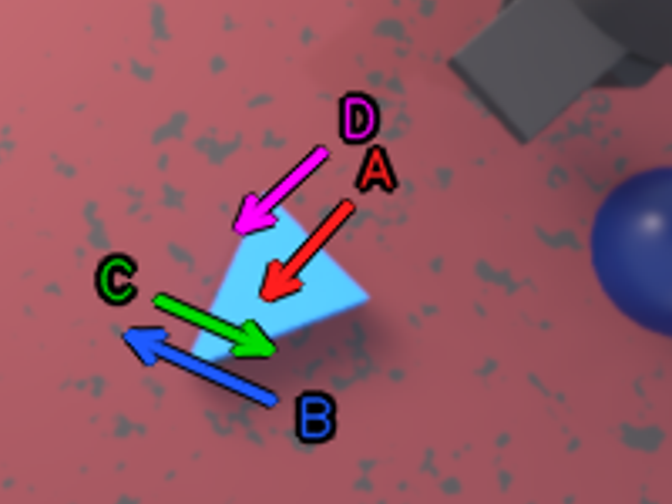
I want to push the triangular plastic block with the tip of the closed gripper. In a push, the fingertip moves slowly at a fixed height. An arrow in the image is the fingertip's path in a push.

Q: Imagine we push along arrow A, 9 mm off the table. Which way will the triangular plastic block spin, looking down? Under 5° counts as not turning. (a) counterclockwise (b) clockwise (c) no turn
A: c
